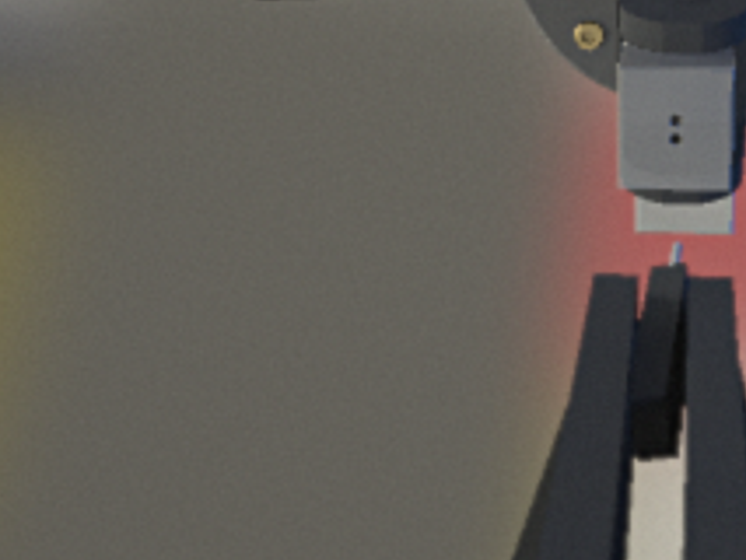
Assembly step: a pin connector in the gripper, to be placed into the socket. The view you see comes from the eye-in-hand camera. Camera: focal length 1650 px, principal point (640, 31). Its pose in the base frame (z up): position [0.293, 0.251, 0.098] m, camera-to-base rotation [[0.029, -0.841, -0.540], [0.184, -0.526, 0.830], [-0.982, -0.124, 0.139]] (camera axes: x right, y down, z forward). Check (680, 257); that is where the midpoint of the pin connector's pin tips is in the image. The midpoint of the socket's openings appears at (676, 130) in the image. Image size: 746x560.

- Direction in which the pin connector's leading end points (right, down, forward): [0.10, -0.34, 0.94]
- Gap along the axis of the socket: 37.3 mm
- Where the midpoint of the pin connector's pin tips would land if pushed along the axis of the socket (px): (685, 114)
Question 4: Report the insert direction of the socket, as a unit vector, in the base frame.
[-0.22, 0.97, 0.13]
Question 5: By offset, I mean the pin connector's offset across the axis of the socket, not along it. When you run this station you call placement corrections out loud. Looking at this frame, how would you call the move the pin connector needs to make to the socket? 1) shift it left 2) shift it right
1
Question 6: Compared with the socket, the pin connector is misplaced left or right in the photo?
Right
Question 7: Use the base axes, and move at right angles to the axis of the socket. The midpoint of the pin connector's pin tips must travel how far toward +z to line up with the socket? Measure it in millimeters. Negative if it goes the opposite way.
+1.0
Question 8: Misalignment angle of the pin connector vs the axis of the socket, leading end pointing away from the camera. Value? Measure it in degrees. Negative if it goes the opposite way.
0
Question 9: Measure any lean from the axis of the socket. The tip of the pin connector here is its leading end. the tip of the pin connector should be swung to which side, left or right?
left
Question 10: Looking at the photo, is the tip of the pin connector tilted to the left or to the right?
To the right.
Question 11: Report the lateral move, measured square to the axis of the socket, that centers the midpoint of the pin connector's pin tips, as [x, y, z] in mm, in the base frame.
[-2.1, -0.6, 1.0]
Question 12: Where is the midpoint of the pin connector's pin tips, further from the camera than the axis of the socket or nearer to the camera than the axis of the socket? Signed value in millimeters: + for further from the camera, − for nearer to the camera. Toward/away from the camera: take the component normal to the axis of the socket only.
-2.2
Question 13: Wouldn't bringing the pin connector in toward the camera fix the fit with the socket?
No
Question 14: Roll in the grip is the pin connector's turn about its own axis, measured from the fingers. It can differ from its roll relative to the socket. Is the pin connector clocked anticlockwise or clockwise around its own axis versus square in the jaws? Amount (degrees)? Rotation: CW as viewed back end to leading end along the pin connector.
Hard to tell from this view: probably between 8° clockwise and 23° anticlockwise. I'd look again from closer, or from another side.
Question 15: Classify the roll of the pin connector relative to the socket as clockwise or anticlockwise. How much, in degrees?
Unclear from this view: somewhere between 16° clockwise and 15° anticlockwise. A closer look or another angle would help.
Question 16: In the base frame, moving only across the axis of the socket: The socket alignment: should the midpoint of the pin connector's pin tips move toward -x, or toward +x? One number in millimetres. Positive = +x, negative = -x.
-2.1
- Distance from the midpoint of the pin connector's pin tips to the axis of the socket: 2.4 mm
